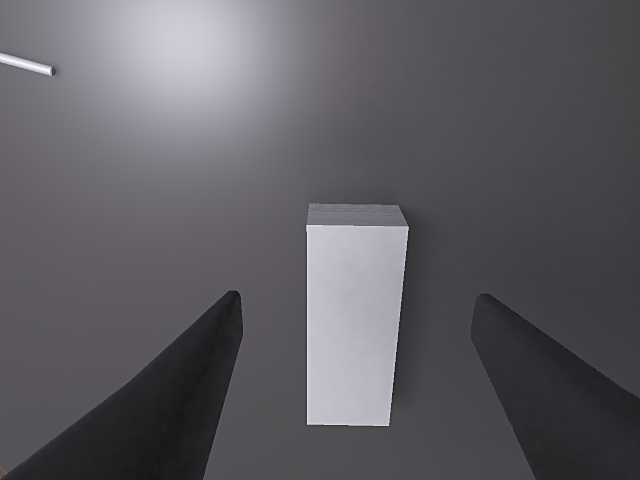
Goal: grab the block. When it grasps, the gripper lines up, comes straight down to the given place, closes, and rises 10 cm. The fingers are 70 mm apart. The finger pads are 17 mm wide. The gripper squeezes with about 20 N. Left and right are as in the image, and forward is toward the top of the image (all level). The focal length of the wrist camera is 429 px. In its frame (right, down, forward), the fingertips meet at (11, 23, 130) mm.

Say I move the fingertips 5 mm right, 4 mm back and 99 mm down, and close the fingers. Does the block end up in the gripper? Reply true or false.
true
